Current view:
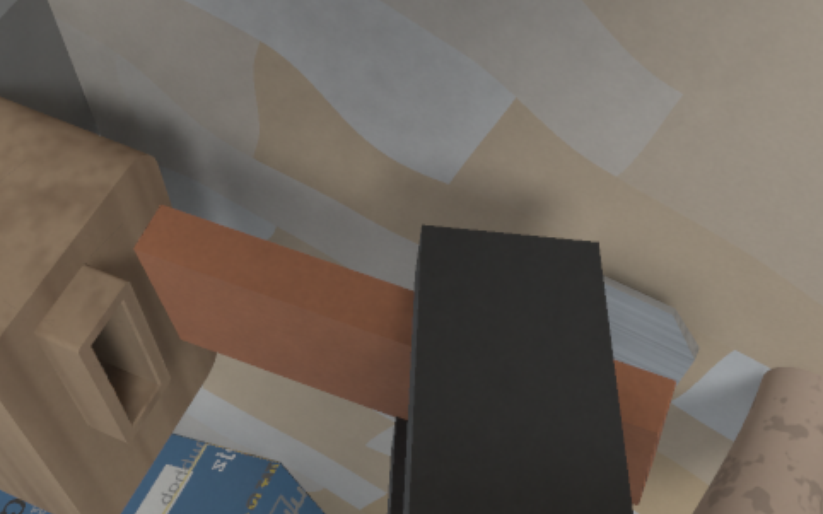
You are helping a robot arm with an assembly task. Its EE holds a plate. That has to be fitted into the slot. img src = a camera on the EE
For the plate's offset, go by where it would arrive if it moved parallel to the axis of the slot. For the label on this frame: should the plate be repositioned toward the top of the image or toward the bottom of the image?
Bottom
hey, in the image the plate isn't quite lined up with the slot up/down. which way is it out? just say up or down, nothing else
up
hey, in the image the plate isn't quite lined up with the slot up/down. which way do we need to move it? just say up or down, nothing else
down
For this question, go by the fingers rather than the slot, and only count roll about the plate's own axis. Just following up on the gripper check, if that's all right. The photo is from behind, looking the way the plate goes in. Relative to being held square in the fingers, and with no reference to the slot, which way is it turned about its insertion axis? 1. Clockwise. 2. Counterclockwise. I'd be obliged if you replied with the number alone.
2
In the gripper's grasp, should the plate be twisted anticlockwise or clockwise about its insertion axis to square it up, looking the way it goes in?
Clockwise
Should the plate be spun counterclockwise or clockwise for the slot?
Clockwise
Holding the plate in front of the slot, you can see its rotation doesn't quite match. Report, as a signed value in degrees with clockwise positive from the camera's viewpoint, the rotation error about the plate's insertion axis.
-3 degrees
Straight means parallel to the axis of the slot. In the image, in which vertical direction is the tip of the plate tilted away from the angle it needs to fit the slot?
Down
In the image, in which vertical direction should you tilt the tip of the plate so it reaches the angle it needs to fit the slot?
Up
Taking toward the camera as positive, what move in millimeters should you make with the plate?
-15 mm
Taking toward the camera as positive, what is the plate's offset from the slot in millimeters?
15 mm
